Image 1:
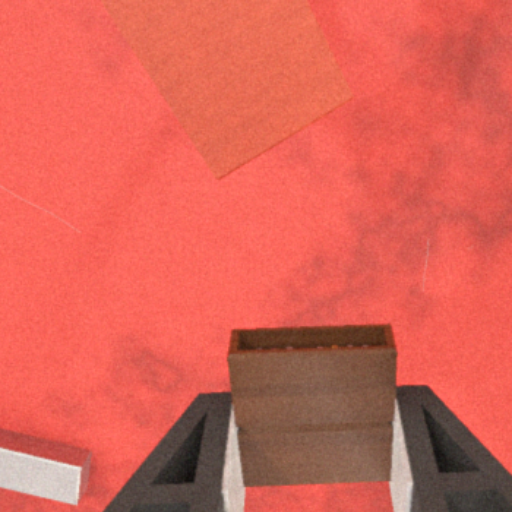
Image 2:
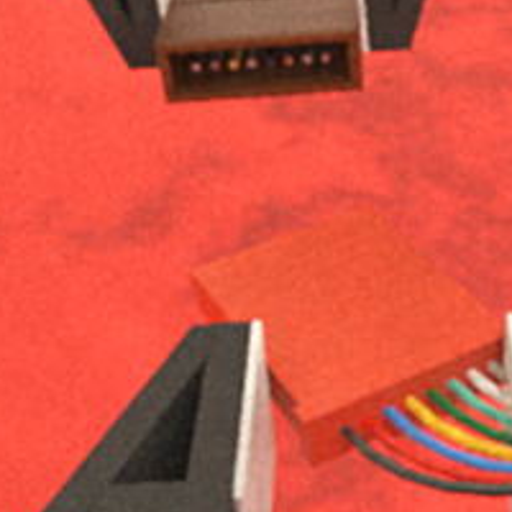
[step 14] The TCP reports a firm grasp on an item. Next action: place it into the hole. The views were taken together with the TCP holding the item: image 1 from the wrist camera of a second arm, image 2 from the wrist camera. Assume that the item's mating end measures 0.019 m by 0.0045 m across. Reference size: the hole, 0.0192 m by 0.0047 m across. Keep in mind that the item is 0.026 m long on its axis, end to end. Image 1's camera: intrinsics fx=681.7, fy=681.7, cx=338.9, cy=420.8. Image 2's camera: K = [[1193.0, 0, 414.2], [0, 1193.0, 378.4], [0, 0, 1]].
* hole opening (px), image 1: [312, 338]
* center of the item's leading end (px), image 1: [284, 136]
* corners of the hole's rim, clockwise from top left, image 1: [239, 331], [383, 326], [387, 345], [236, 350]
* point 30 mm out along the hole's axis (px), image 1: [302, 87]
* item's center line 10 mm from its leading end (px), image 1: [238, 55]
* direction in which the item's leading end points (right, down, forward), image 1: [0.48, 0.70, 0.53]
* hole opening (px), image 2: [260, 67]
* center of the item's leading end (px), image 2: [283, 254]
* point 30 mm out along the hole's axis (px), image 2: [237, 201]
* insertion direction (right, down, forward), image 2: [-0.04, -0.60, 0.80]
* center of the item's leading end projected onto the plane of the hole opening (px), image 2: [293, 152]
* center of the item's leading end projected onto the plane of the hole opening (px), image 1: [293, 302]

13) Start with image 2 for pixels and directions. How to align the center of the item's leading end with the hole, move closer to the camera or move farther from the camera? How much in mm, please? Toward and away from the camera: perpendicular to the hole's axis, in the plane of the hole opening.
9 mm closer

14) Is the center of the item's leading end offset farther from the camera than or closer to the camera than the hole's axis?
farther

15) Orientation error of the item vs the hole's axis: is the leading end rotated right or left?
left

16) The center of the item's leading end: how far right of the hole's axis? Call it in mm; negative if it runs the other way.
+5

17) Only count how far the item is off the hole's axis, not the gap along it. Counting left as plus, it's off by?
-5 mm

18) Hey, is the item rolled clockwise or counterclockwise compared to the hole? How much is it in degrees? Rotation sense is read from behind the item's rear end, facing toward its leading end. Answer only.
2 deg counterclockwise

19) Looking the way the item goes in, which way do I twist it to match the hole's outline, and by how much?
Clockwise, 2°

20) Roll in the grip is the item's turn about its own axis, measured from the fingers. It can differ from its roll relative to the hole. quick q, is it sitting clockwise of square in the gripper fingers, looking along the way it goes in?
no

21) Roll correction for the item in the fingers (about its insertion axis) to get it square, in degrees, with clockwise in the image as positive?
4°

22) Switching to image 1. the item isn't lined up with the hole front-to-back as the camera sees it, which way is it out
back, away from the camera

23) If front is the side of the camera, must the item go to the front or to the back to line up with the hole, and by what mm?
To the front, 10 mm.
